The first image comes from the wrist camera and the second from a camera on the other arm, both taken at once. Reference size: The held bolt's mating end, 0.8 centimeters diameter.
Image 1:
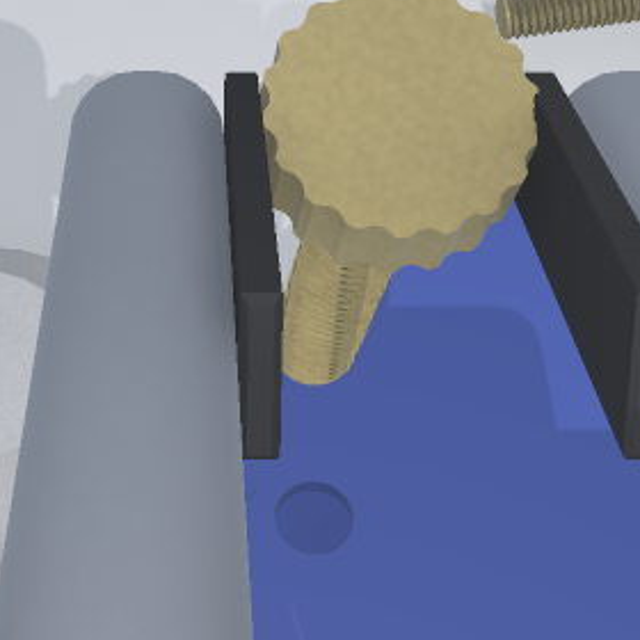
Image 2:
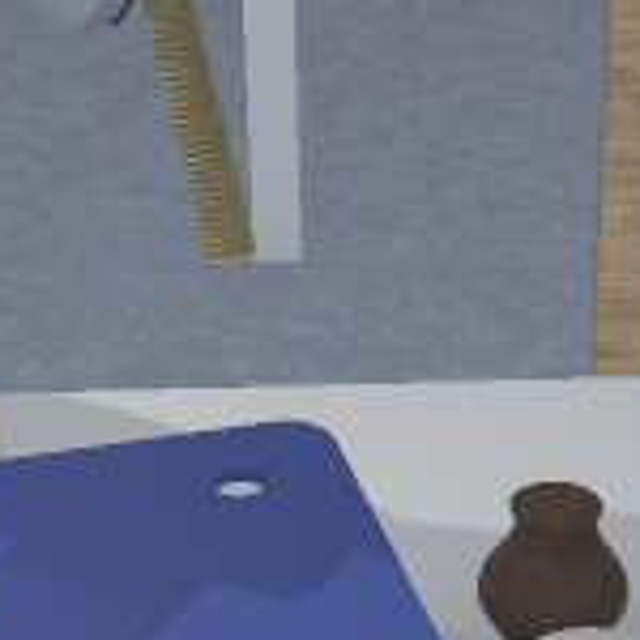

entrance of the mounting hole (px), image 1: [314, 517]
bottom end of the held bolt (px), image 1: [312, 346]
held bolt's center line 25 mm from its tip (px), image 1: [348, 249]
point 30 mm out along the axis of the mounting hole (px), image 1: [331, 391]
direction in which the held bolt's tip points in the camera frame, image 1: [-0.06, 0.39, 0.92]
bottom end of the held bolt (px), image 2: [232, 254]
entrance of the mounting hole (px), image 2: [239, 482]
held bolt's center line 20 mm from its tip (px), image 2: [202, 136]
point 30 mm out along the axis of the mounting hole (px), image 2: [231, 321]
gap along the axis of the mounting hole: 40.4 mm
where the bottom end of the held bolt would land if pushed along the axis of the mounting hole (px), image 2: [243, 474]
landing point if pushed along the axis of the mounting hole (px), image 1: [292, 523]

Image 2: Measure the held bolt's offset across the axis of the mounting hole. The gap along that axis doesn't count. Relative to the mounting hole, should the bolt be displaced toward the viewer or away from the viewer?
Toward the viewer

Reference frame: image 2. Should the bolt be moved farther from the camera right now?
No

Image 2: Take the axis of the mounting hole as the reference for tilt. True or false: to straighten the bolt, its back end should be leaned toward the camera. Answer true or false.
true

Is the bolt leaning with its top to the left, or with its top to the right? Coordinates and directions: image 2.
Top to the left

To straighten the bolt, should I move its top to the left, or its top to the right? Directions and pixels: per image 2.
Top to the right

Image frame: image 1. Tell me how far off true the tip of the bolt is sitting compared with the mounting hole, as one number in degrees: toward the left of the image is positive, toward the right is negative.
5°

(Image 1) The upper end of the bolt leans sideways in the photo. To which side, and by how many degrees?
Right, 5°
